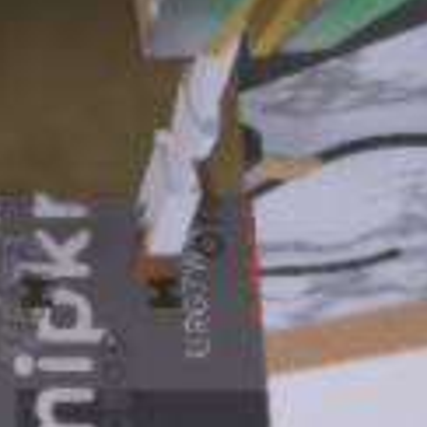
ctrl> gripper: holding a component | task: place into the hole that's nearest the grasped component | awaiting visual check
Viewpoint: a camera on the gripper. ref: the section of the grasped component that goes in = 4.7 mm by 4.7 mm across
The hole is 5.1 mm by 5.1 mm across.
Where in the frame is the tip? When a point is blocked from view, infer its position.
[145, 265]

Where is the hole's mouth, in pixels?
[165, 290]

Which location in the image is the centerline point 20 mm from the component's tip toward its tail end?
[175, 176]

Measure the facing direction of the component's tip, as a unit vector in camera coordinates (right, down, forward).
[-0.06, 0.54, 0.84]

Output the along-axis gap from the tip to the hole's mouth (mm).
10.9

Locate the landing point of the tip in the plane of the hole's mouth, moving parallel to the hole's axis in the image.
[131, 286]

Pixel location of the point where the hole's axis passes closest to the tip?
[182, 270]

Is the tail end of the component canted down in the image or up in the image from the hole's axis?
up

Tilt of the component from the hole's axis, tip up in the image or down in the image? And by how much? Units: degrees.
17° down

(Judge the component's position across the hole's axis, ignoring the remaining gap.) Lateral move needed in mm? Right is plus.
5.3 mm

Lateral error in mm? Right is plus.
-5.3 mm

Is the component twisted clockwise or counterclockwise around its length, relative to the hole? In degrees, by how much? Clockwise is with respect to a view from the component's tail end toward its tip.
Unclear from this view: somewhere between 6° clockwise and 22° counterclockwise. A closer look or another angle would help.

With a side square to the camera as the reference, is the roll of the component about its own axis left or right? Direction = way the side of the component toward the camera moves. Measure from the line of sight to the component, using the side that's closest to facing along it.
right

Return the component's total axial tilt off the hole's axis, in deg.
17
